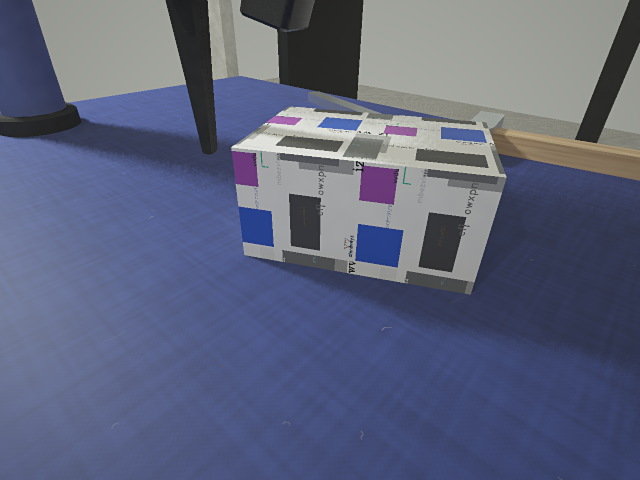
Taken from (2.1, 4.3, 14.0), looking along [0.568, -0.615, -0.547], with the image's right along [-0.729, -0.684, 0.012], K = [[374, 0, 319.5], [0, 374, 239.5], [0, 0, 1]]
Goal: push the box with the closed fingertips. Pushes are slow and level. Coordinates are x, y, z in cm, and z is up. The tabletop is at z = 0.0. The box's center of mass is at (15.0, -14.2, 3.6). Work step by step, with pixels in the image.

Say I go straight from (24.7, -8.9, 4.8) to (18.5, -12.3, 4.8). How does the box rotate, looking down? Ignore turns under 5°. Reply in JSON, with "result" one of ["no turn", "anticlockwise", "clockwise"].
Center of mass: (367, 187)
Path: (210, 152) to (307, 163)
The line of the push goes through the center of mass.
That leaves almost no lever to turn it.
Answer: {"result": "no turn"}
